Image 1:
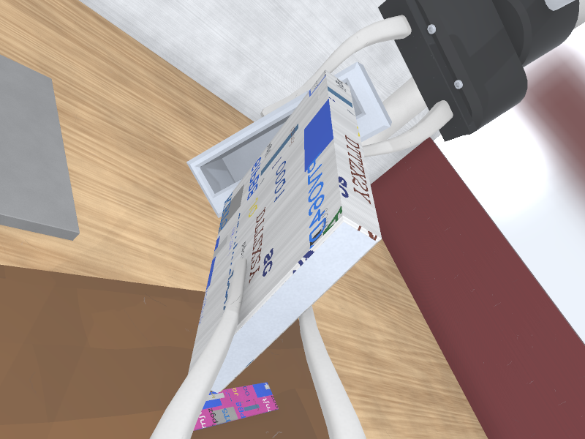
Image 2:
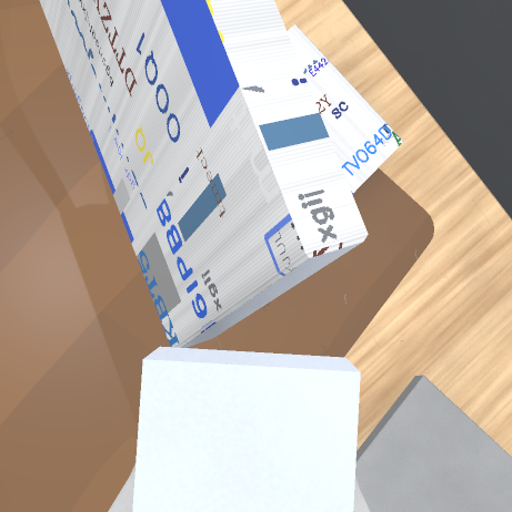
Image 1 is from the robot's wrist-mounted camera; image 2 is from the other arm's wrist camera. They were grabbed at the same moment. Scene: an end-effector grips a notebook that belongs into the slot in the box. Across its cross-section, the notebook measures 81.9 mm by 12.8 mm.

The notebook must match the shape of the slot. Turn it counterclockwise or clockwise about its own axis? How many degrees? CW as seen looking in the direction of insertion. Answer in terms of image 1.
23° clockwise
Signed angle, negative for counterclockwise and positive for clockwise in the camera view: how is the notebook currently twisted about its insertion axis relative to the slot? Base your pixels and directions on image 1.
-23°
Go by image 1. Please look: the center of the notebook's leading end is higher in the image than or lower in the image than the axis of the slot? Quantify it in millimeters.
1.6 mm lower
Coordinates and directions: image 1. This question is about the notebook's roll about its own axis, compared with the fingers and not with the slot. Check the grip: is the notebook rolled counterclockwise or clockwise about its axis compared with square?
clockwise
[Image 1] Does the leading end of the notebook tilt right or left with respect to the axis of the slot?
left
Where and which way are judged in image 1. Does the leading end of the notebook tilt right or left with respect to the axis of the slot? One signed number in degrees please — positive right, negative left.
-11
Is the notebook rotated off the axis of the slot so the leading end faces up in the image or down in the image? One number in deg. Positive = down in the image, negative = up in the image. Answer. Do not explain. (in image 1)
-22
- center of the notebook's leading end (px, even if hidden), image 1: (282, 148)
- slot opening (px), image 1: (275, 141)
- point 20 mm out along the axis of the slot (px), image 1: (264, 146)
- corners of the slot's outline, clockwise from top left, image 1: (198, 167), (345, 82), (361, 113), (213, 194)
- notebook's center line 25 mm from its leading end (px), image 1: (280, 176)
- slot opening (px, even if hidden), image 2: (266, 359)
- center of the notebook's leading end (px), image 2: (250, 307)
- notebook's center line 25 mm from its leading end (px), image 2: (209, 200)
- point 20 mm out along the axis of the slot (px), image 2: (272, 269)
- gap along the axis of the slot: 11.0 mm
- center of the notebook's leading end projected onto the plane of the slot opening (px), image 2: (247, 358)
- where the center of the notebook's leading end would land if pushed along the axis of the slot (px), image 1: (287, 145)
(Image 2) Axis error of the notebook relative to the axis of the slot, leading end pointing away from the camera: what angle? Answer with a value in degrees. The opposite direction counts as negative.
-1
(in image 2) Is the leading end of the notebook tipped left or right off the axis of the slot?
right
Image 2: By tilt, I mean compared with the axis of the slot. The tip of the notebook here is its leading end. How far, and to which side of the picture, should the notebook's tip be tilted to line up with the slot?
24° to the left
